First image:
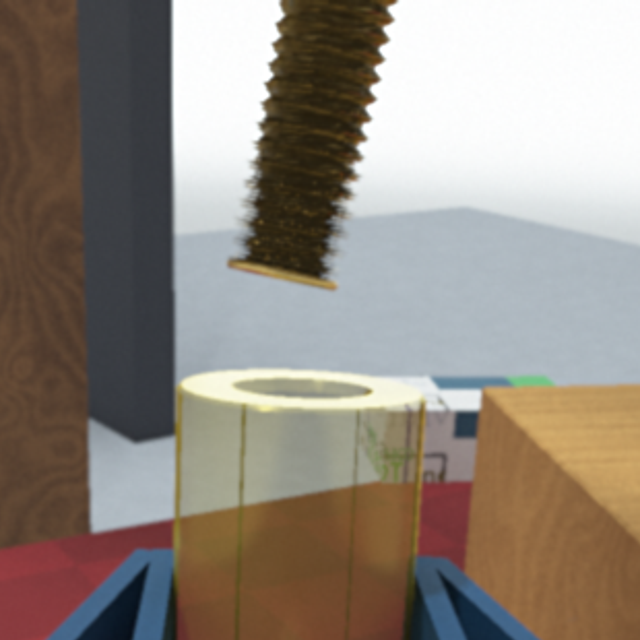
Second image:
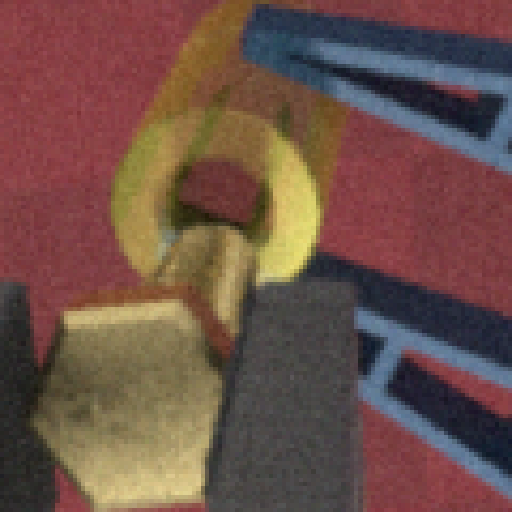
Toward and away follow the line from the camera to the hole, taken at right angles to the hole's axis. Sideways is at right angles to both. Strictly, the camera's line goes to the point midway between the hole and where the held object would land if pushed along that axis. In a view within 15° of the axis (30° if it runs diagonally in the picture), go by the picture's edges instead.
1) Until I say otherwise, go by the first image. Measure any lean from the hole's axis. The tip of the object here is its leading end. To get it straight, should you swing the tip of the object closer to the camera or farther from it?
farther

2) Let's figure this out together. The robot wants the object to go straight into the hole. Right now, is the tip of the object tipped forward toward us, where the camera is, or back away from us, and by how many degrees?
Forward toward us, 4 degrees.

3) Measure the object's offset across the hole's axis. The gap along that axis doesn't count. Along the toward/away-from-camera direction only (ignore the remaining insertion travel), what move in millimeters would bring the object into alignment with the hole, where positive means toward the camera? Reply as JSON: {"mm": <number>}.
{"mm": -2.1}

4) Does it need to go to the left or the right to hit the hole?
right

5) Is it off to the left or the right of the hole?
left

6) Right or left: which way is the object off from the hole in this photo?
It's off to the left.

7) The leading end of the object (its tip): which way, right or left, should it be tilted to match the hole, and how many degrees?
Right, 10°
